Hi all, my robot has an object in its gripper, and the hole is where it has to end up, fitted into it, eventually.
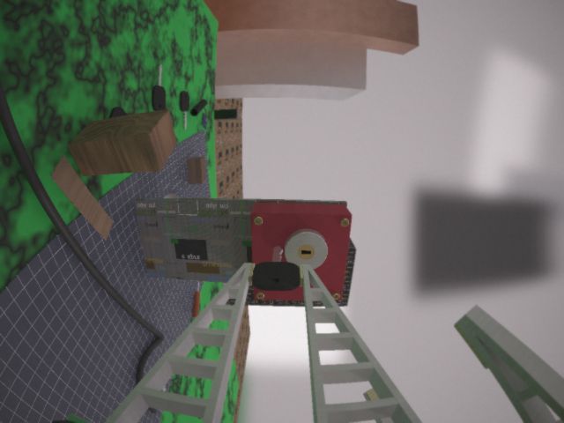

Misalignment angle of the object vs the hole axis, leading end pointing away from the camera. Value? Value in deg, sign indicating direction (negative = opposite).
0
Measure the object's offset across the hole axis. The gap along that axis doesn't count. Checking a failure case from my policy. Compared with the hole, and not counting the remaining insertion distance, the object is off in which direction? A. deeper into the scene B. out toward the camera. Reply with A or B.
B
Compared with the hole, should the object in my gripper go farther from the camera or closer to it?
It should go farther from the camera.
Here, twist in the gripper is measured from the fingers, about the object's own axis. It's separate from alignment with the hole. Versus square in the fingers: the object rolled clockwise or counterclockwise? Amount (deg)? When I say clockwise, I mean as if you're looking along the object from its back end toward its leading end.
Can't tell exactly from this view: somewhere between 11 deg clockwise and 18 deg counterclockwise. A closer look or another angle would help.
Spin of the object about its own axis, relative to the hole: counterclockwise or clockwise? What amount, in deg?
Unclear from this view: probably between 21 deg clockwise and 9 deg counterclockwise. I'd look again from closer, or from another side.
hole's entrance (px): (306, 252)
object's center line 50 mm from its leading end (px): (275, 286)
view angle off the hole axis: 27 deg
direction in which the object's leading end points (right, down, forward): [0.00, -0.34, 0.94]
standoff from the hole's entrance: 1 mm
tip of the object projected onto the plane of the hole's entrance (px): (278, 247)
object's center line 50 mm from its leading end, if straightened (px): (275, 286)
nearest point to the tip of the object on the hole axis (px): (306, 252)
